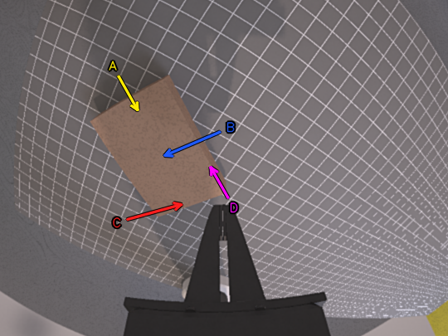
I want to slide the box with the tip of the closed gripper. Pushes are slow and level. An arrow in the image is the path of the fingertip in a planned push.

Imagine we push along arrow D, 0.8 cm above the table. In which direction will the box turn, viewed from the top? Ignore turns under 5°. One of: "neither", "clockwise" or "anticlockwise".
anticlockwise
